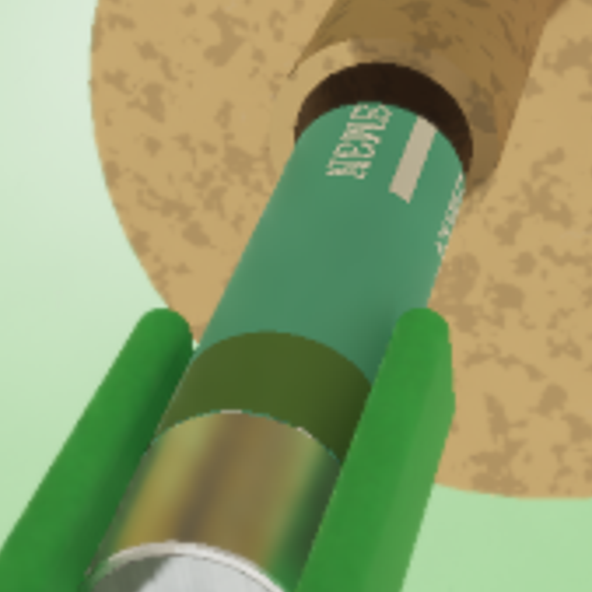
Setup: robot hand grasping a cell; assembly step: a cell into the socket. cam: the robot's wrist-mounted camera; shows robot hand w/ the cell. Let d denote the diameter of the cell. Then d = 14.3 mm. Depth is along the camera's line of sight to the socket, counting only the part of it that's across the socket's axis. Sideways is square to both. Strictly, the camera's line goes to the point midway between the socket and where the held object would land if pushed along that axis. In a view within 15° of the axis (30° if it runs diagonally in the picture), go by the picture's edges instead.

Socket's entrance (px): (383,143)
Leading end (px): (378,175)
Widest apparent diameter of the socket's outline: 180 px
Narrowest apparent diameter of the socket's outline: 158 px
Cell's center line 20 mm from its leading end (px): (317,326)
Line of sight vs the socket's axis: 29°
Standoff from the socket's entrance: 2.4 mm
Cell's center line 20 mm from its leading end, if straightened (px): (320,302)
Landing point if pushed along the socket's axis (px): (384,162)
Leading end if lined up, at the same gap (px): (377,156)

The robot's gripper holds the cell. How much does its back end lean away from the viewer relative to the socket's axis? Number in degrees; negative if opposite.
+6

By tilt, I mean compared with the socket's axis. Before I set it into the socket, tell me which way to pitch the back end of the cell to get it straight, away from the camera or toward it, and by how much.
Toward the camera by 6°

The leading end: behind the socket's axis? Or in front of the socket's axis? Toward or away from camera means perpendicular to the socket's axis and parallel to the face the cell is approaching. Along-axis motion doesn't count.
Behind

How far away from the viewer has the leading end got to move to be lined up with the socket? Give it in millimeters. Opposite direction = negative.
-1.6
